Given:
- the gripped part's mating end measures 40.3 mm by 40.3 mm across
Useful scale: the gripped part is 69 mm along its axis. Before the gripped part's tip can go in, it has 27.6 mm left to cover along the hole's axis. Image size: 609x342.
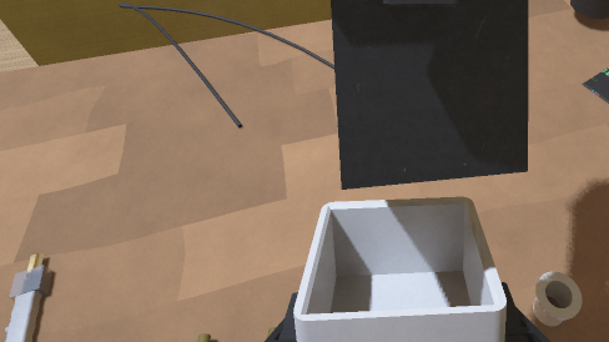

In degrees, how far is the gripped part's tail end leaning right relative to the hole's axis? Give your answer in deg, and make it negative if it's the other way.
-0.7

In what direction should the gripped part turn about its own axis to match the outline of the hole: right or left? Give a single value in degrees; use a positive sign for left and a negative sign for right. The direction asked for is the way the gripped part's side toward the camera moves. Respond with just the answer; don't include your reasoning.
7.7

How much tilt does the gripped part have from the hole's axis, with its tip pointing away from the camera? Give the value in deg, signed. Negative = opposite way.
-7.7

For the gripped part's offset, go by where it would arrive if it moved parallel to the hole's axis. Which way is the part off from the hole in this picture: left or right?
right

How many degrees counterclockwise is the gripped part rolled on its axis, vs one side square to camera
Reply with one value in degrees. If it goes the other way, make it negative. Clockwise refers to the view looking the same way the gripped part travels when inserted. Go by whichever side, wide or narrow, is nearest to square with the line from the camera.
10.7
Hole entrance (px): (399, 246)
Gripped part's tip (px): (419, 152)
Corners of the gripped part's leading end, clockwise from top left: (338, 138), (470, 128), (527, 171), (341, 189)
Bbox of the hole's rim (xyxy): [305, 201, 494, 311]
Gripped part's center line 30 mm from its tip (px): (415, 34)
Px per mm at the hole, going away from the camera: 2.3
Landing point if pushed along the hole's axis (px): (420, 245)
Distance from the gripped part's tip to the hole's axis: 6 mm
